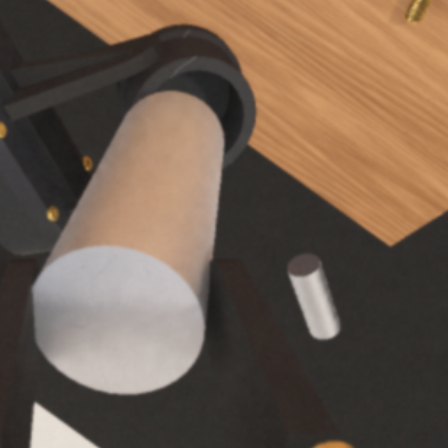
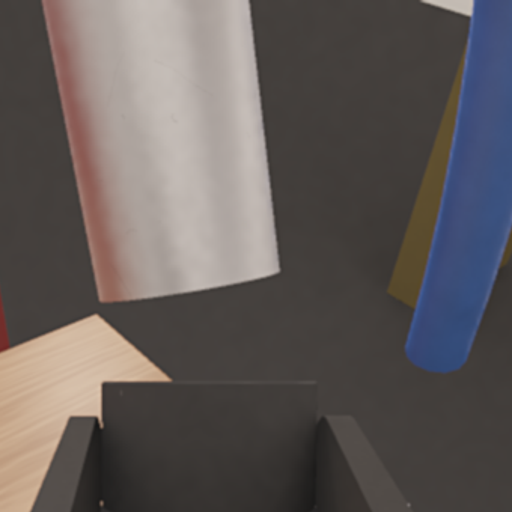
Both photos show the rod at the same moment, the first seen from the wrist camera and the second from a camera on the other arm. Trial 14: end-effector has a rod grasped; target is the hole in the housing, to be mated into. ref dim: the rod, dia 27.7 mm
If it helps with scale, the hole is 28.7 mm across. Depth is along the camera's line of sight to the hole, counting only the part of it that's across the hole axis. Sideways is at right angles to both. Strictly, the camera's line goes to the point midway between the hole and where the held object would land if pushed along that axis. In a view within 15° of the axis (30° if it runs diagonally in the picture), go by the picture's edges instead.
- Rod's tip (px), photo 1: [170, 144]
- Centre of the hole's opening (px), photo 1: [193, 121]
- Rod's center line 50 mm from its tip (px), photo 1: [143, 229]
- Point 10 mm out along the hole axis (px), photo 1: [199, 135]
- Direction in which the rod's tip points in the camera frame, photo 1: [0.20, -0.52, 0.83]
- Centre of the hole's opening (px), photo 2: [208, 381]
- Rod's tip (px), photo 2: [188, 285]
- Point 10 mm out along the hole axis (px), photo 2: [208, 320]
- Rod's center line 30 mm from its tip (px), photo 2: [155, 68]
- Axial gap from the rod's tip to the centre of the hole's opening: 14.6 mm
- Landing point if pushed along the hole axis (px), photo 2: [188, 381]
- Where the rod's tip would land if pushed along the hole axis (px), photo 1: [163, 123]

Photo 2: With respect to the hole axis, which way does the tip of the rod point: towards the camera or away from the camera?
Away

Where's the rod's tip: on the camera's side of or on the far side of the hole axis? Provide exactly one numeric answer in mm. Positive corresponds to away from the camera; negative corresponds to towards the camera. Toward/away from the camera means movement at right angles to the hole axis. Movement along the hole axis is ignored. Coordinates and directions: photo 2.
-7.7

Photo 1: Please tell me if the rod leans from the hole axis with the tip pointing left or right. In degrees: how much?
Right, 11 deg
